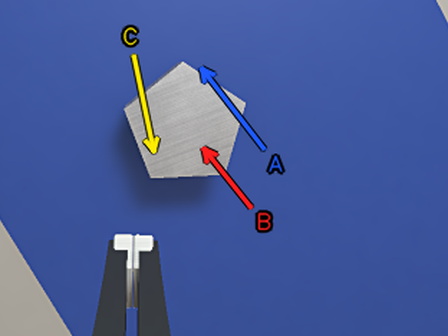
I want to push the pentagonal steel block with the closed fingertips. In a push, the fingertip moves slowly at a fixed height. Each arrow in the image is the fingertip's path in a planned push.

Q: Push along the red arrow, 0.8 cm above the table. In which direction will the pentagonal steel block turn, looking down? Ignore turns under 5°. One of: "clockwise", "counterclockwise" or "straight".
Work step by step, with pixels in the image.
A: The push goes from (250, 206) to (204, 149).
In the image, it goes mostly up.
The center of mass is at (182, 122).
The push's line passes through the center of mass.
Pushing up, through the center of mass, slides it with almost no turn.
Answer: straight
